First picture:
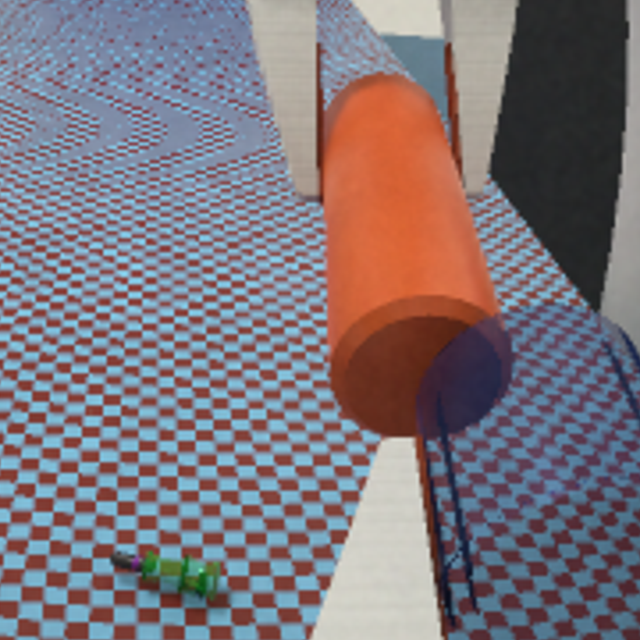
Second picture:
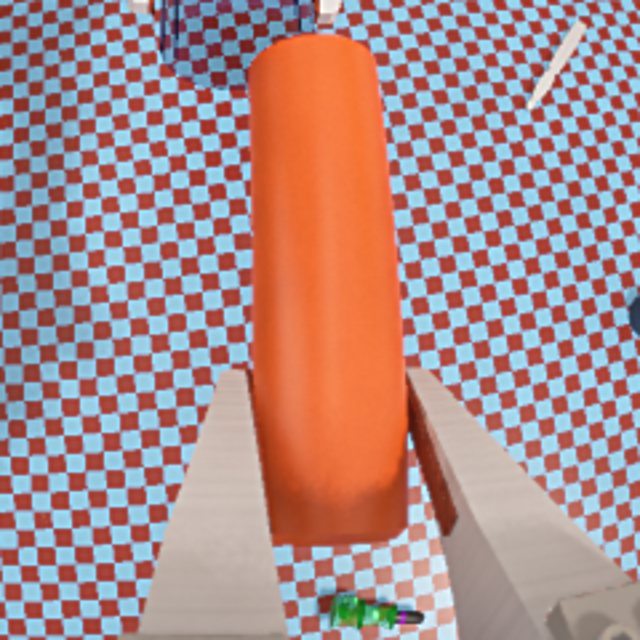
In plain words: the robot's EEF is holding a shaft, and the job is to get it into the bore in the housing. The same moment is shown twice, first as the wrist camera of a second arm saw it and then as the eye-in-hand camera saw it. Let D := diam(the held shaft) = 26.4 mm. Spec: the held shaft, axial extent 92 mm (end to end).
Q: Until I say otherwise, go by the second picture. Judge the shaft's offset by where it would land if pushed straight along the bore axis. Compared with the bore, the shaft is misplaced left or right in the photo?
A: Right
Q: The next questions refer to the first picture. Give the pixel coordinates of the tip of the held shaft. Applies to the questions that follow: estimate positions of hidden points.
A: (423, 381)
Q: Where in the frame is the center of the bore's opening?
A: (530, 398)
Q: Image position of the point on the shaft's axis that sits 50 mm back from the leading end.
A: (396, 214)
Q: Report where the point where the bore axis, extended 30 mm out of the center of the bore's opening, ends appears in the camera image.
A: (493, 284)
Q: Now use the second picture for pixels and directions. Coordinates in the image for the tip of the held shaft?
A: (311, 63)
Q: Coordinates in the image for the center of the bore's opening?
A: (239, 51)
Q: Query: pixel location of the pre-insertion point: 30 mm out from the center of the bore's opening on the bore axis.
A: (244, 184)
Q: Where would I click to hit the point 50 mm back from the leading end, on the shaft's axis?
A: (326, 304)
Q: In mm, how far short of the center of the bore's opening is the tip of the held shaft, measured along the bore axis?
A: 3.3 mm
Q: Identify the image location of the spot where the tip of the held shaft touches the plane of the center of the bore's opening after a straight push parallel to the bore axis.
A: (310, 50)
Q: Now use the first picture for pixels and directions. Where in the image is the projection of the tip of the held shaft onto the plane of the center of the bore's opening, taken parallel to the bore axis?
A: (426, 395)
